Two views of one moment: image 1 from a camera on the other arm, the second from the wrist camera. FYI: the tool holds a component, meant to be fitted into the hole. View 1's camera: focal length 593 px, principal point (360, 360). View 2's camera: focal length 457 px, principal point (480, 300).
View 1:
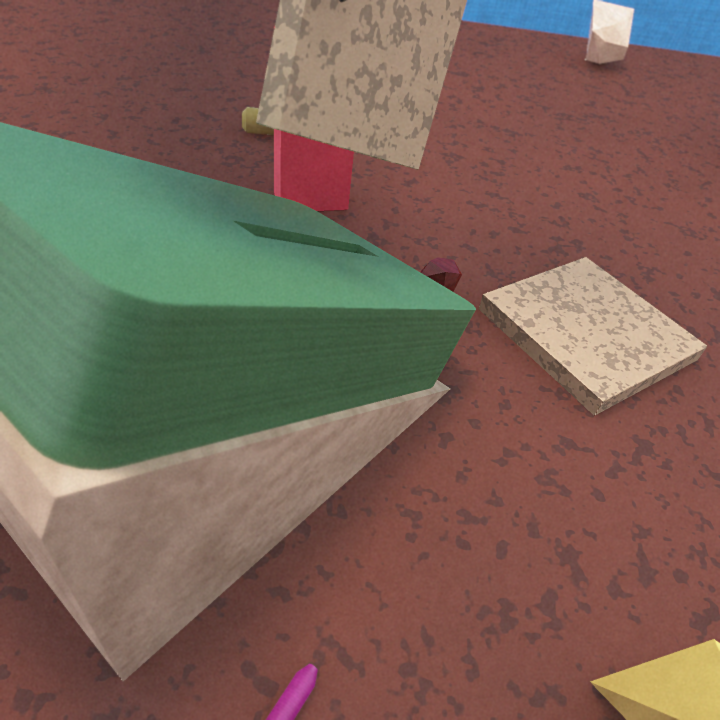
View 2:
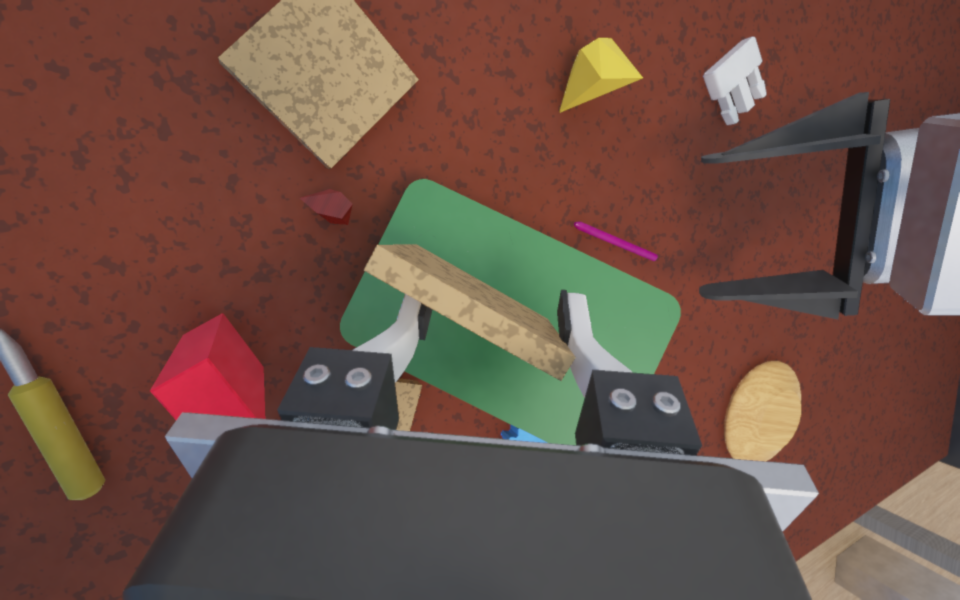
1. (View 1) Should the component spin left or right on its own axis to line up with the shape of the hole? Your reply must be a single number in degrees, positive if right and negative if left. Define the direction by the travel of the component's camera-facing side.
4
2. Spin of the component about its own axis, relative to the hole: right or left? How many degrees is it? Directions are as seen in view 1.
left, 4 degrees
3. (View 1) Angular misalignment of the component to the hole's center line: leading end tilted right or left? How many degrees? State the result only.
right, 10 degrees
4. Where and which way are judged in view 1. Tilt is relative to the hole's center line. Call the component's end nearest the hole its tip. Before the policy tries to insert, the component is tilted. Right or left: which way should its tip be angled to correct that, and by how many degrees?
Left, 10 degrees
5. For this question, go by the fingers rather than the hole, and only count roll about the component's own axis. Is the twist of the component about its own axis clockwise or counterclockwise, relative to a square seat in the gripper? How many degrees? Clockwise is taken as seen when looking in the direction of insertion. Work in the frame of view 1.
clockwise, 26 degrees
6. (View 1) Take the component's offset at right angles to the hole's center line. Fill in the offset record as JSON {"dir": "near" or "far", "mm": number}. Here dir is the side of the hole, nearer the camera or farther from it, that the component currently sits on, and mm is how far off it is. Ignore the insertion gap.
{"dir": "near", "mm": 6}
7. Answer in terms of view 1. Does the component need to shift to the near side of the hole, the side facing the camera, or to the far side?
far
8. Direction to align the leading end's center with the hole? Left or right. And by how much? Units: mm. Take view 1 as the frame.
right, 2 mm
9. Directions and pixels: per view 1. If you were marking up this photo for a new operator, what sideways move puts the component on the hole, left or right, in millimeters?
Right, 2 mm
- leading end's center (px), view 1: (348, 150)
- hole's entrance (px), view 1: (315, 241)
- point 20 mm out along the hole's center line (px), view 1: (350, 162)
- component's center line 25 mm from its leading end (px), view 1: (379, 26)
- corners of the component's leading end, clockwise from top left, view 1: (255, 123), (278, 130), (418, 170), (398, 164)
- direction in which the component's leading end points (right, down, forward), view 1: [-0.26, 0.91, 0.32]
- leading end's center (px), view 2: (477, 290)
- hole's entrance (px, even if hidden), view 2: (464, 293)
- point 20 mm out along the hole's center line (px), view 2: (460, 289)
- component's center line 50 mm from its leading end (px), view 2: (470, 312)
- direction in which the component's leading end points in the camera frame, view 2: [0.03, -0.12, 0.99]
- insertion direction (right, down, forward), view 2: [0.03, 0.05, 1.00]
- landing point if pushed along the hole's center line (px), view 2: (479, 294)
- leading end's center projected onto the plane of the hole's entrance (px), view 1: (308, 242)
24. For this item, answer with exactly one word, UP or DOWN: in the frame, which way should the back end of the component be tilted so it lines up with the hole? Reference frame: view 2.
UP
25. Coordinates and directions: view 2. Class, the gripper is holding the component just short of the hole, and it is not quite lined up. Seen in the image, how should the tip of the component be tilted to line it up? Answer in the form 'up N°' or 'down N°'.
down 10°
